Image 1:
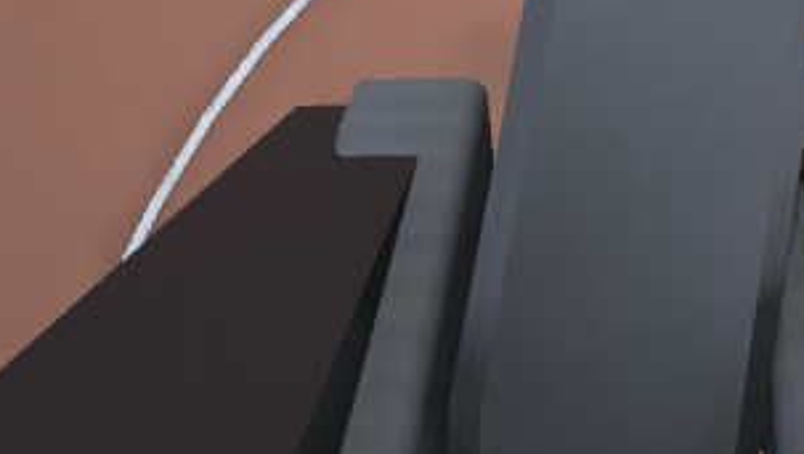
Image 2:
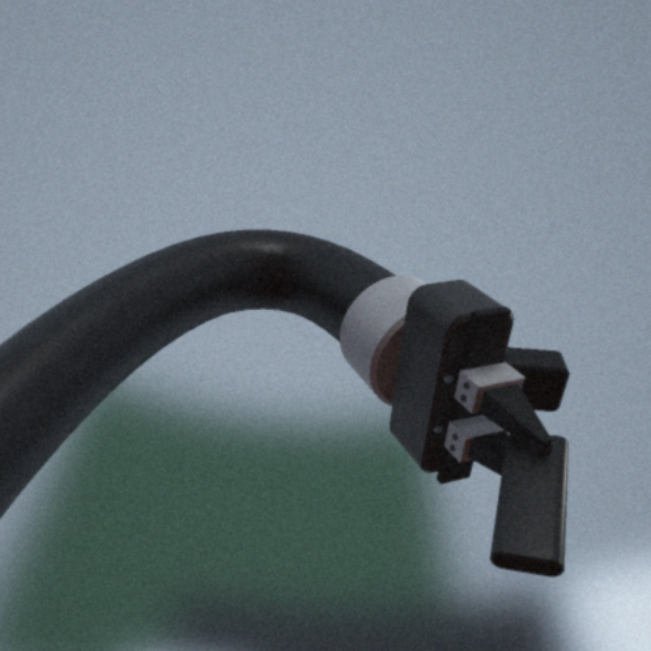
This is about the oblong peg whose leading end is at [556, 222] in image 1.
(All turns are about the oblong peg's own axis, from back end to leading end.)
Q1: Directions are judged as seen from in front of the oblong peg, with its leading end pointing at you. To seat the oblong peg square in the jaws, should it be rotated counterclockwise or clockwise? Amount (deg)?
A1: clockwise, 10°
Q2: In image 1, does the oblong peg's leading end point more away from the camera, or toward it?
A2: away
